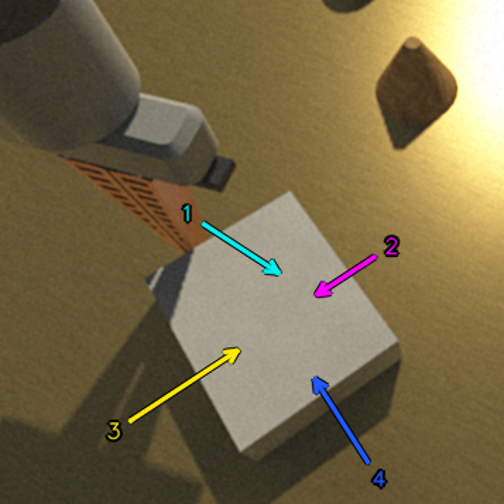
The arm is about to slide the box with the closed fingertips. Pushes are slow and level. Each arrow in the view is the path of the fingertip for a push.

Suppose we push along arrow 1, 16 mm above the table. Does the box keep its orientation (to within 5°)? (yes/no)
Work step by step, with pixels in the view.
The push goes from [203, 224] to [278, 272].
In the view, it goes mostly right.
The center of mass is at [274, 317].
The push's line passes above the center of mass.
Pushing right, above the center of mass, turns it clockwise.
Answer: no
